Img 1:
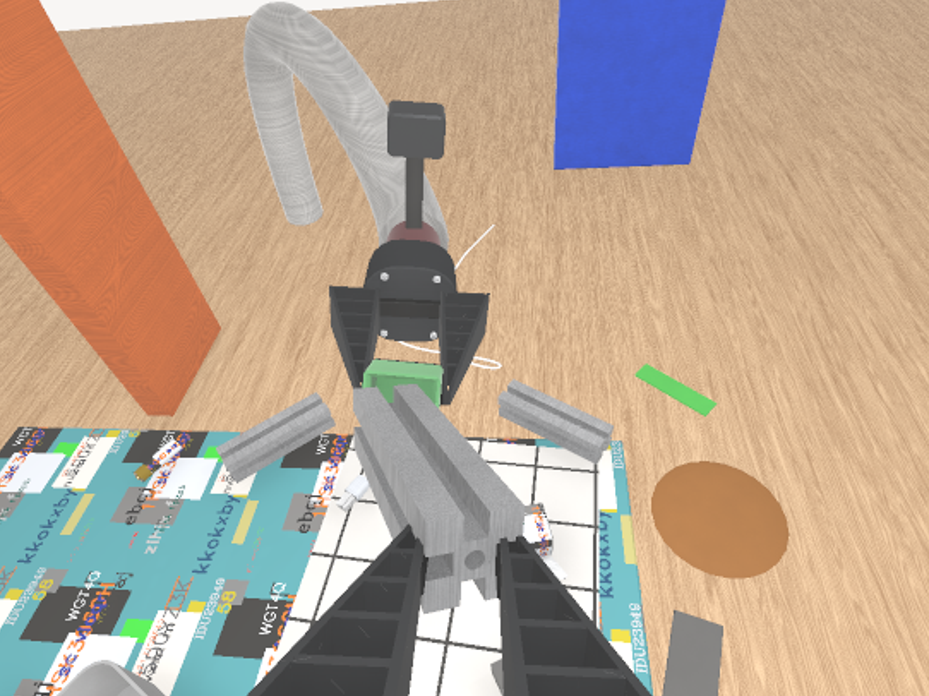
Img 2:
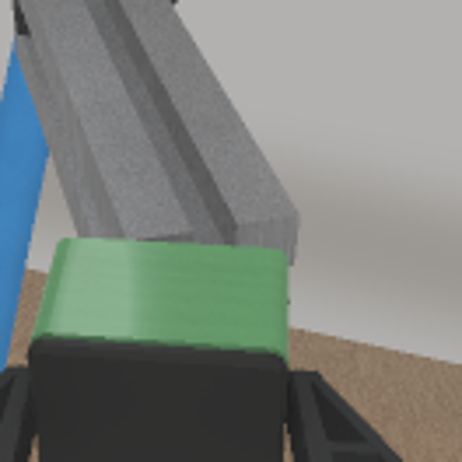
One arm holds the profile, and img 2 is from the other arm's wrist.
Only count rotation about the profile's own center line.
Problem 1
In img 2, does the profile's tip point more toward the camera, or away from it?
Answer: toward
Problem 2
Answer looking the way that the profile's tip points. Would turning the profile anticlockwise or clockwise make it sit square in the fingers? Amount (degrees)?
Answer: anticlockwise, 0.3°
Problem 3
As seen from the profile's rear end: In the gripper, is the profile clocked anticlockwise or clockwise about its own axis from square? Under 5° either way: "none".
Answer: none
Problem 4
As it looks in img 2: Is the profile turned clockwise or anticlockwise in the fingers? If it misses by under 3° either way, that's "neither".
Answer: neither
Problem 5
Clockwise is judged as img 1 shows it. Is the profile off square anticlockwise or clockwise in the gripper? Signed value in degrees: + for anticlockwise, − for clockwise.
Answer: -0.3
